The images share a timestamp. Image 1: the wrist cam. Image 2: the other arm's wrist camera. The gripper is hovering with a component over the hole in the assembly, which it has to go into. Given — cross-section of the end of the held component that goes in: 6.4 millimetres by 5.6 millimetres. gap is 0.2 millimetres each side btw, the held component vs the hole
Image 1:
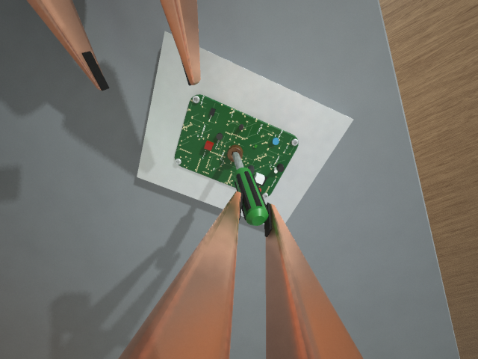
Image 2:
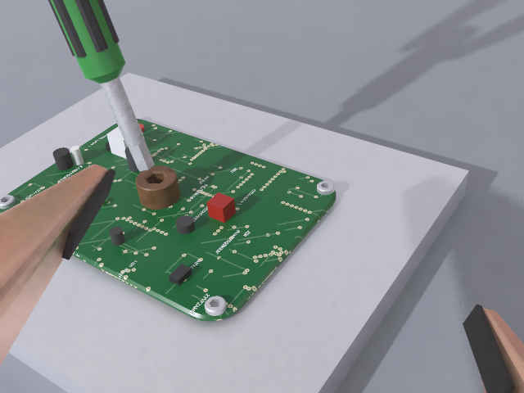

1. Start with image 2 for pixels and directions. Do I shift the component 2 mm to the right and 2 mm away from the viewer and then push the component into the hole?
Not yet. Swing the component's back end 9° to the right and 11° toward the viewer, pivoting on its tip. Then make that move, and push it straight in.
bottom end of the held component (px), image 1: (235, 154)
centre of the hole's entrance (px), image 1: (234, 155)
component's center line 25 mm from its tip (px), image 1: (240, 168)
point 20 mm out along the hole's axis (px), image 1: (232, 163)
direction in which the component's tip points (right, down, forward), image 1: [-0.17, -0.55, 0.82]
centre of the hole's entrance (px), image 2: (155, 177)
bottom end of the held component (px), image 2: (146, 167)
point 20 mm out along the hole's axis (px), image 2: (145, 128)
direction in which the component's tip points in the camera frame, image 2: [0.27, 0.84, 0.47]
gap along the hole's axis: 6 mm
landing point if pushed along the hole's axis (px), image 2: (149, 181)
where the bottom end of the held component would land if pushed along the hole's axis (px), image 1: (236, 152)
